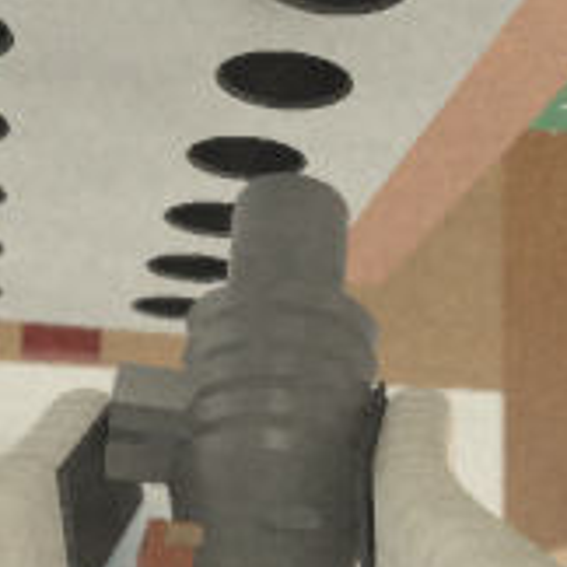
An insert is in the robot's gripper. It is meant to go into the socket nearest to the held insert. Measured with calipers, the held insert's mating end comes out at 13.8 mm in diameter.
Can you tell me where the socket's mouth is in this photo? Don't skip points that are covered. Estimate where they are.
(284, 81)
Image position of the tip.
(292, 206)
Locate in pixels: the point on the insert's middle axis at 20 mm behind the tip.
(282, 347)
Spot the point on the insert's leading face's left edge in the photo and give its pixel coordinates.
(237, 202)
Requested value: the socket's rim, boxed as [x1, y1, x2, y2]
[221, 53, 346, 107]
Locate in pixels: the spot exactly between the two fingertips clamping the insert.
(258, 442)
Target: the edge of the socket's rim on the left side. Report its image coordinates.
(221, 77)
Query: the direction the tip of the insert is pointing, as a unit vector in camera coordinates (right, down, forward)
[-0.02, -0.87, 0.49]
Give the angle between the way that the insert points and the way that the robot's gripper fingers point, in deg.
41
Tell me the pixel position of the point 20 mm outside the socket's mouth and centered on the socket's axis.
(279, 237)
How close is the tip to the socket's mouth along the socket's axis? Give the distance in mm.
15.0 mm
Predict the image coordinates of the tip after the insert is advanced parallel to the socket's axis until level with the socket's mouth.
(295, 92)
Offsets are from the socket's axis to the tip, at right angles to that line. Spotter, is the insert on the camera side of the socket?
No
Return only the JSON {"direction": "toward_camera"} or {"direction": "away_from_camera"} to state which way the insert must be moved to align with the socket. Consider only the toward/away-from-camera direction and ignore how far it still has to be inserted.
{"direction": "toward_camera"}
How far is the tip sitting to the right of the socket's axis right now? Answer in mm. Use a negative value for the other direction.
1.4
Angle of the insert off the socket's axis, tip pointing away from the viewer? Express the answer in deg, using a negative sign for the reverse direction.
16
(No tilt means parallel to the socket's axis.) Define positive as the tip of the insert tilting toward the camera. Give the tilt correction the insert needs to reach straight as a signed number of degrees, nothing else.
16
